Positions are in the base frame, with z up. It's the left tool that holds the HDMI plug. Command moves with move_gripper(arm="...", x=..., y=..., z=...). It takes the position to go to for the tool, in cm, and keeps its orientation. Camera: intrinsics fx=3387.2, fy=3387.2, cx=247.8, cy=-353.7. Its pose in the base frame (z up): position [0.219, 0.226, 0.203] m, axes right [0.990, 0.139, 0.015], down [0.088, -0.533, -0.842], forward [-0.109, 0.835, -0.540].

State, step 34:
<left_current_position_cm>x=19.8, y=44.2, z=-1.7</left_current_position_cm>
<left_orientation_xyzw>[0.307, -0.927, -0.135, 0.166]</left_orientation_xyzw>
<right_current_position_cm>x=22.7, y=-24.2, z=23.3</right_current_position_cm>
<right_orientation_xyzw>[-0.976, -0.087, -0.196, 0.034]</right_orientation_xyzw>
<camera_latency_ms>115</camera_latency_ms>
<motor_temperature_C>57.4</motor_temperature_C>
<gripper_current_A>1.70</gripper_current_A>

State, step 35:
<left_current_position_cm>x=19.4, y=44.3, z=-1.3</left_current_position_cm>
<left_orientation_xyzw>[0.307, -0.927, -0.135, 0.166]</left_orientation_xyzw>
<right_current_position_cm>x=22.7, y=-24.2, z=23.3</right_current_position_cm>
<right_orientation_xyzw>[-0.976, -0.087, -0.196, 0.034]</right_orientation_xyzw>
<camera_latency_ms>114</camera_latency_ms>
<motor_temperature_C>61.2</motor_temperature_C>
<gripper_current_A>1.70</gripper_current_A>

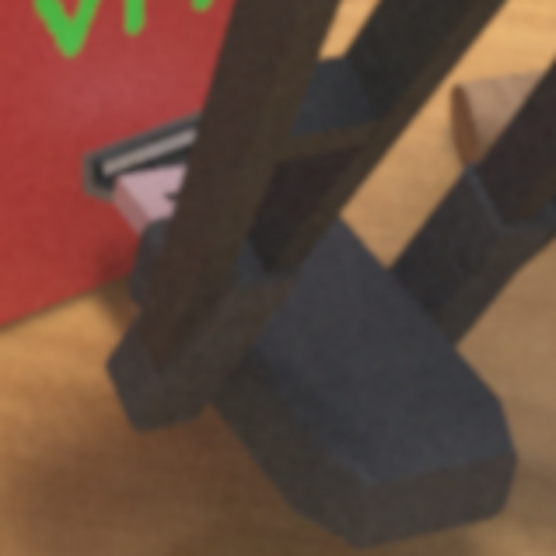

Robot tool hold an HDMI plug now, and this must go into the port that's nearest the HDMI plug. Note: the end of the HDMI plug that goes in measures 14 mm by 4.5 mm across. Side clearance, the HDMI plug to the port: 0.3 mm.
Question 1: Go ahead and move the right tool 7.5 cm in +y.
move_gripper(arm="right", x=22.7, y=-16.7, z=23.3)
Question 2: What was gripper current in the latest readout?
1.70 A
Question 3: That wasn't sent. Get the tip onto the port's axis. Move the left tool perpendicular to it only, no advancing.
move_gripper(arm="left", x=19.5, y=44.4, z=-1.3)
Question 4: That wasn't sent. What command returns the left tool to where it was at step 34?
move_gripper(arm="left", x=19.8, y=44.2, z=-1.7)
